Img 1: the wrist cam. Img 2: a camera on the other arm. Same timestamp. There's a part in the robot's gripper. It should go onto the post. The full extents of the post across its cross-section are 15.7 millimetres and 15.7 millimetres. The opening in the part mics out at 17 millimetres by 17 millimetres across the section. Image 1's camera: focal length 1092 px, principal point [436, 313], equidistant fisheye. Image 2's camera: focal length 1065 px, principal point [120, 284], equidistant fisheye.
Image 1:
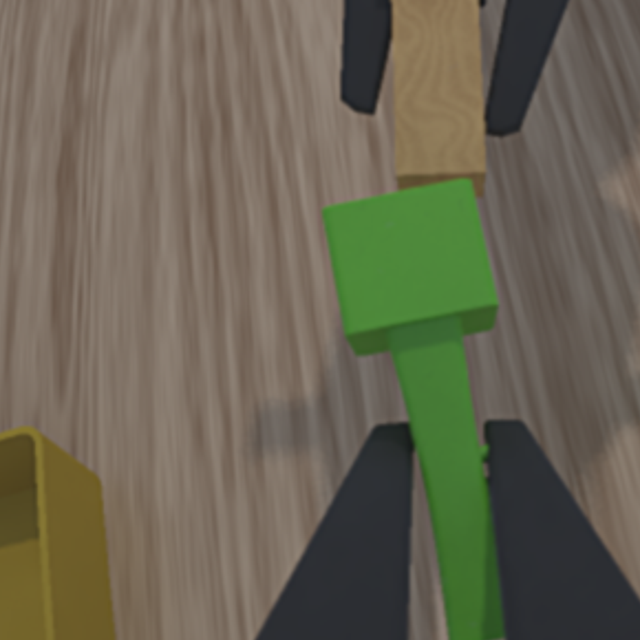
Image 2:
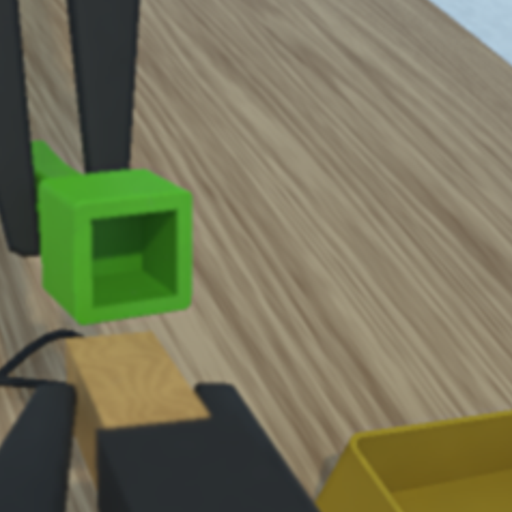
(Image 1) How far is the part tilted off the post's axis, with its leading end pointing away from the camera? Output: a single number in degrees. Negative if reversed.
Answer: 1
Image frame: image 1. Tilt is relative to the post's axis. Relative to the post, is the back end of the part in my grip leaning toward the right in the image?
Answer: Yes
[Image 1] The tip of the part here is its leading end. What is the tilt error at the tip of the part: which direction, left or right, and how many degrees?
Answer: Left, 10°
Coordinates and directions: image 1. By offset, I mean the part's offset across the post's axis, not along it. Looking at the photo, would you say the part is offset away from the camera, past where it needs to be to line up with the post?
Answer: No
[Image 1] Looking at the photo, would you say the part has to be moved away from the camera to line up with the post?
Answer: Yes
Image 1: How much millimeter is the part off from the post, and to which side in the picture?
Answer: 7 mm to the left
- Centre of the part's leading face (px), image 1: [399, 212]
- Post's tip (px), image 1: [441, 186]
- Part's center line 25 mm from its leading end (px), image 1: [429, 362]
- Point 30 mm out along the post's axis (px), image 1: [446, 351]
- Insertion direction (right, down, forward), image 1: [-0.03, -0.98, 0.18]
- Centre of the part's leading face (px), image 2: [135, 258]
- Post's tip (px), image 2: [109, 375]
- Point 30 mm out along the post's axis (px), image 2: [80, 319]
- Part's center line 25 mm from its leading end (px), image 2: [88, 224]
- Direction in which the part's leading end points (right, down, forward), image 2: [0.37, 0.30, -0.88]
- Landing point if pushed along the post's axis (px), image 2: [147, 274]
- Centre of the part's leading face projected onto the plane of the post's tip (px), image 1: [397, 155]
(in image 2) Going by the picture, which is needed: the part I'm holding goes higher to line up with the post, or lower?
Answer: lower
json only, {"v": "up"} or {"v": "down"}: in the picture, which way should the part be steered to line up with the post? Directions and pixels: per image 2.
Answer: {"v": "down"}
